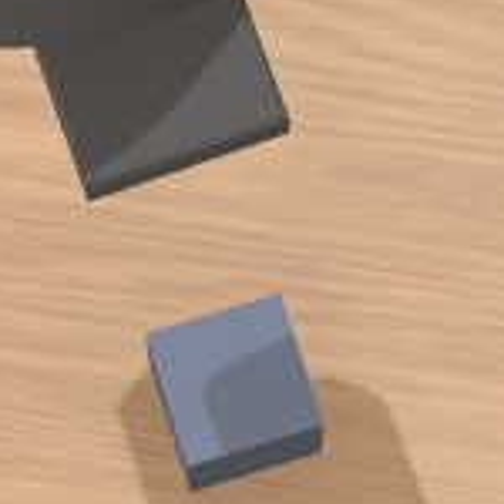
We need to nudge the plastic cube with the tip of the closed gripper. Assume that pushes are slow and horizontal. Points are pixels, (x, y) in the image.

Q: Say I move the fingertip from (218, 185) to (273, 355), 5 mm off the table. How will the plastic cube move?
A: It slides, and turns clockwise by about 45° (seen from above).

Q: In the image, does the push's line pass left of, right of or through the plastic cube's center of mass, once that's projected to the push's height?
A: Right of it

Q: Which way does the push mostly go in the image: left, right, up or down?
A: down
